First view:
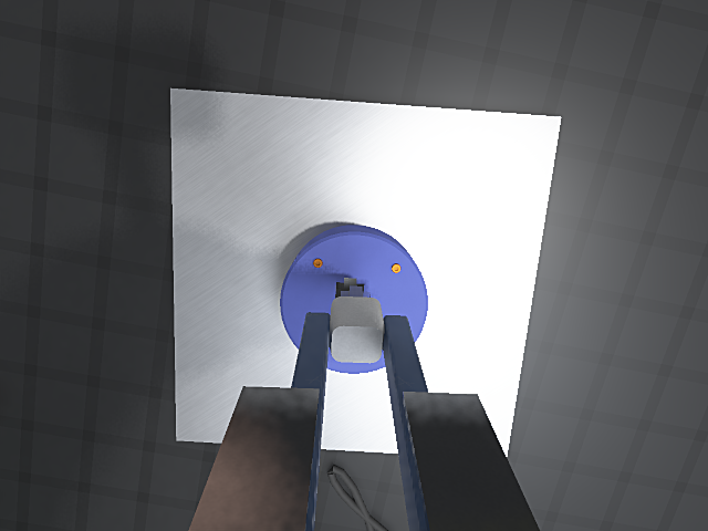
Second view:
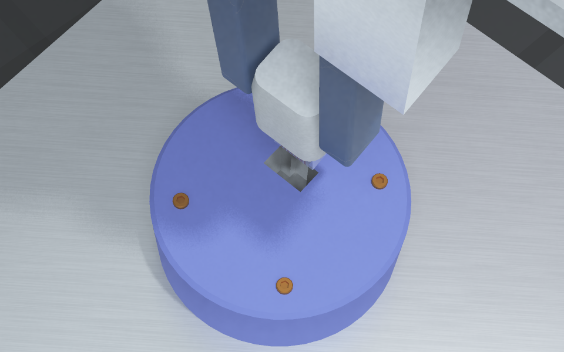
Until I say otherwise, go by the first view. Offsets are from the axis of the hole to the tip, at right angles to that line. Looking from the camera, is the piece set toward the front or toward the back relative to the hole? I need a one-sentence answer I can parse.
It is set toward the front.

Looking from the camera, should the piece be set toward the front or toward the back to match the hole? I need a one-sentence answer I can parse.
It should be set toward the back.

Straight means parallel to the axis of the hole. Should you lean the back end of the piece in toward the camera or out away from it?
toward

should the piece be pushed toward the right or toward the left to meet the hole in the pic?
toward the left
